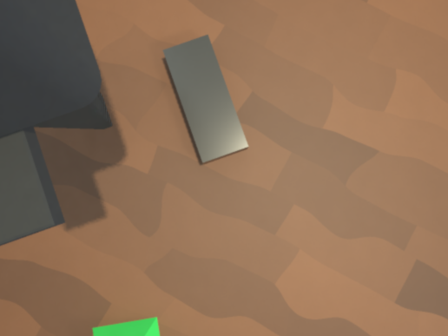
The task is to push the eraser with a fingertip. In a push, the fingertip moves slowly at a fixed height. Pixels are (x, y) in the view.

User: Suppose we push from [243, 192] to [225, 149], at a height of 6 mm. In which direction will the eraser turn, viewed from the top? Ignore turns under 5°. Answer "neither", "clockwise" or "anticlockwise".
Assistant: neither
